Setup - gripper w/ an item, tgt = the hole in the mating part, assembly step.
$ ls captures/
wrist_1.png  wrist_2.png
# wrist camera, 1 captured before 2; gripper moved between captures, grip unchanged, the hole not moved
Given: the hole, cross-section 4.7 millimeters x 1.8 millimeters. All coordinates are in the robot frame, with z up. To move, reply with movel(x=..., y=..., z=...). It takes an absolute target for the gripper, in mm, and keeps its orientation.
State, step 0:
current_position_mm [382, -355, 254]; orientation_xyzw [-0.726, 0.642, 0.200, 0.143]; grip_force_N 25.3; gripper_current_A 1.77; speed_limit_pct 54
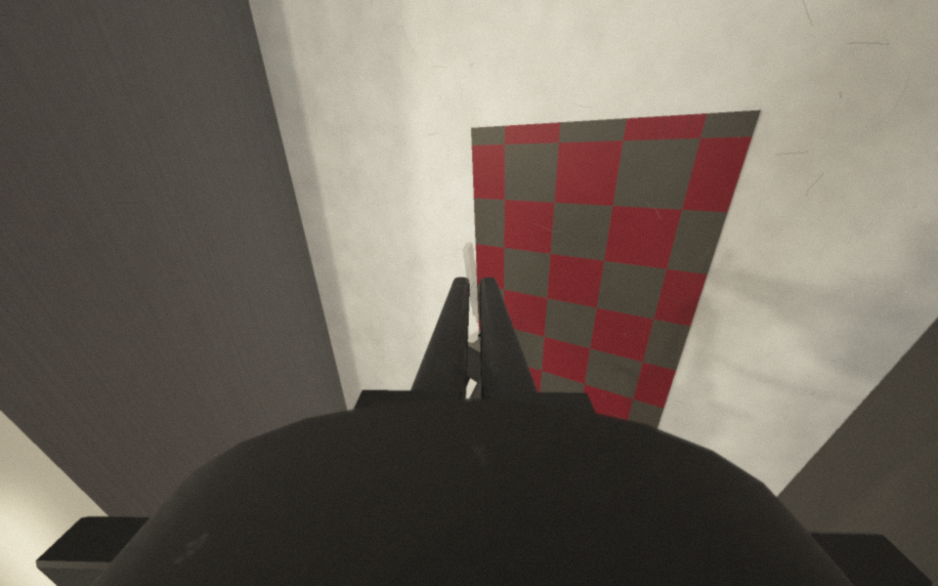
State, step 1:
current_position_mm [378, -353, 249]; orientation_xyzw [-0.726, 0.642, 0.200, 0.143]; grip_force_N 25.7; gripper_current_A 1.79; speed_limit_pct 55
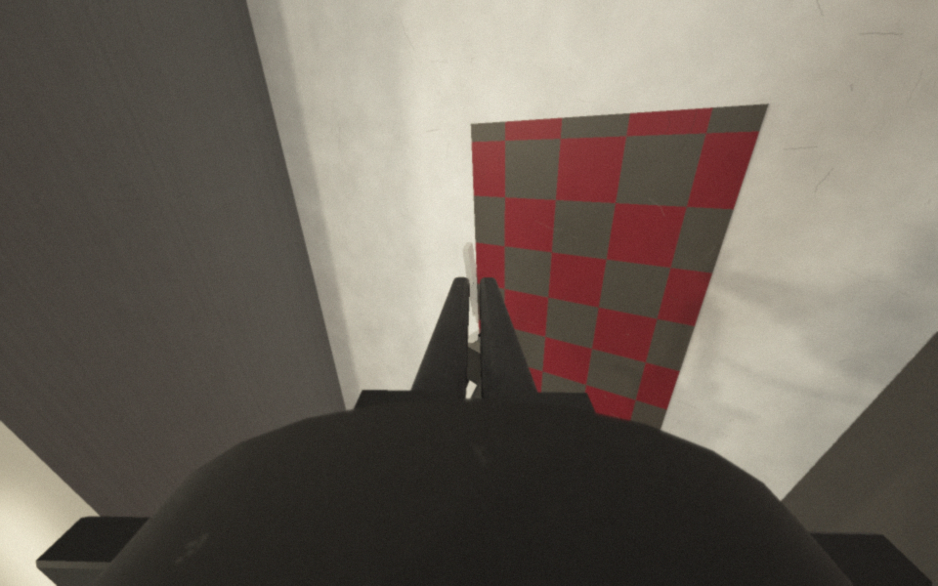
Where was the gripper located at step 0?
[382, -355, 254]
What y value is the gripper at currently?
-353
